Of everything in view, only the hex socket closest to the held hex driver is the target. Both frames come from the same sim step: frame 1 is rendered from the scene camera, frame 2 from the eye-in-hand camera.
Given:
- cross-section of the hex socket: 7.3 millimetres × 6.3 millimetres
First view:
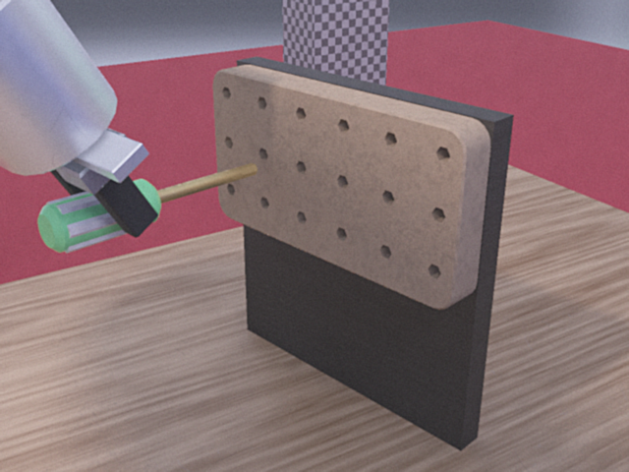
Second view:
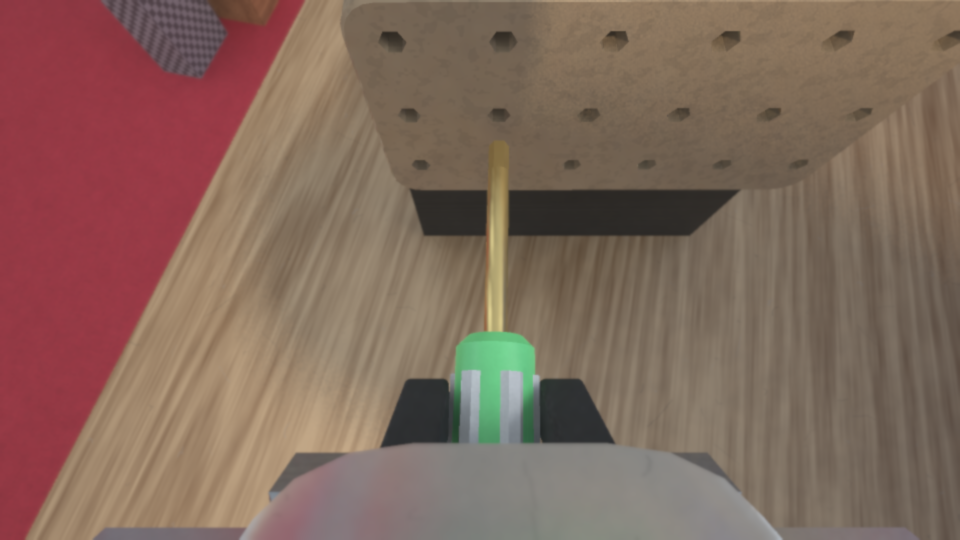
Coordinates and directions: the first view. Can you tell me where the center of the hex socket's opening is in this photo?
(263, 154)
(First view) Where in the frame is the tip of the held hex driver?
(254, 168)
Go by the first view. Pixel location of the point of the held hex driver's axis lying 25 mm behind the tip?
(215, 180)
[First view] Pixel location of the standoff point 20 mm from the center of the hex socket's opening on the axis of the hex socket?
(233, 163)
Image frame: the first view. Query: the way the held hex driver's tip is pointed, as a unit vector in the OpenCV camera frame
[0.72, -0.29, 0.63]
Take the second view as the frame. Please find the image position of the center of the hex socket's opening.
(499, 115)
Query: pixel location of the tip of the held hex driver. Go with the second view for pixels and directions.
(498, 145)
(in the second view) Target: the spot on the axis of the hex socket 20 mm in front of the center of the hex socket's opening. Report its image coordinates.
(500, 171)
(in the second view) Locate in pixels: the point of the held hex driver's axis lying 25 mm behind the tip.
(497, 215)
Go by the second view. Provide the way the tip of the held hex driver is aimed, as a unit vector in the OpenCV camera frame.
[0.03, -0.94, 0.34]
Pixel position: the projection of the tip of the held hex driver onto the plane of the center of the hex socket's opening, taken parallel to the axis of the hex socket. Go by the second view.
(498, 128)
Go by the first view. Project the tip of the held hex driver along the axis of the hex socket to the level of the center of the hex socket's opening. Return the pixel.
(263, 165)
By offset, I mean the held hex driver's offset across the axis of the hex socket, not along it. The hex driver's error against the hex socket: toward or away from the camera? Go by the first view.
Away
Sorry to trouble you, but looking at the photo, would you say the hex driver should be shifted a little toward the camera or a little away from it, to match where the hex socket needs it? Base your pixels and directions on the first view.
toward
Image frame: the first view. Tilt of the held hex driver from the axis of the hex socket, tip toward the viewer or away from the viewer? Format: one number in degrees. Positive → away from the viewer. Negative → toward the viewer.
-1
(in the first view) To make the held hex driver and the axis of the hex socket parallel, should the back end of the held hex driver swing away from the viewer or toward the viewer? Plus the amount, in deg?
1° toward
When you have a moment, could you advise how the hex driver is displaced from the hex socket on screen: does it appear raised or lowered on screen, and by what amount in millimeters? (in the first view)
Lowered, 6 mm
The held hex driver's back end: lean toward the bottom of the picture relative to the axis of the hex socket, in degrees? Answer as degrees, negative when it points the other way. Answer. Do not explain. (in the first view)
-1
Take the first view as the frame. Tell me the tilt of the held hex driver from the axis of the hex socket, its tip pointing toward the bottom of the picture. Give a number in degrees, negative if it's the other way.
1
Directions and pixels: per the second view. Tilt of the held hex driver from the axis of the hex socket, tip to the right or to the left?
Right
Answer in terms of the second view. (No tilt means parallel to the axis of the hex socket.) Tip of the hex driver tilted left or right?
Right
